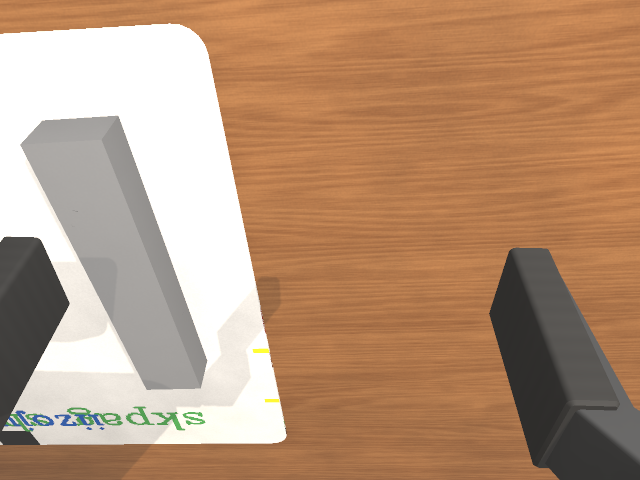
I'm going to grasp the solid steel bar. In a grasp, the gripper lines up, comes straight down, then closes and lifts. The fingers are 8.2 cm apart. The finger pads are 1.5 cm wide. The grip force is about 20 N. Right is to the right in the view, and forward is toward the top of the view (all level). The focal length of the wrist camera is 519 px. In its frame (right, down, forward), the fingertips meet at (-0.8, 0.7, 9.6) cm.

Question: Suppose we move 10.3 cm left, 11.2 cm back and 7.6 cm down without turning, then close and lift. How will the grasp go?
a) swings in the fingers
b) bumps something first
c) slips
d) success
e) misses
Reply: b
